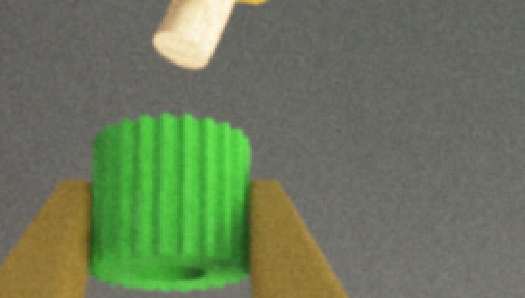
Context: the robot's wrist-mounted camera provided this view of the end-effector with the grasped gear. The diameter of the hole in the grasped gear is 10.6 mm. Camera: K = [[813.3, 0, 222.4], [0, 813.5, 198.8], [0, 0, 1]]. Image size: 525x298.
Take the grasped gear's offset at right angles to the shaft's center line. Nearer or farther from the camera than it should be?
nearer
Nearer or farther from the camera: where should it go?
farther
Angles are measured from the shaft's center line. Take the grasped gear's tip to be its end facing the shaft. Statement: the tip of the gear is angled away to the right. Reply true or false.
false
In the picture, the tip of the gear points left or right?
left
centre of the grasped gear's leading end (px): [171, 145]
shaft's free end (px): [180, 50]
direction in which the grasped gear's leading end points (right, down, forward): [-0.01, -0.95, 0.31]
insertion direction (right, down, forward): [0.36, -0.87, 0.33]
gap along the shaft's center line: 15.9 mm
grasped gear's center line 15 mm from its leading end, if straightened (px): [131, 234]
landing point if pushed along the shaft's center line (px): [210, 59]
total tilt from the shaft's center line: 22°
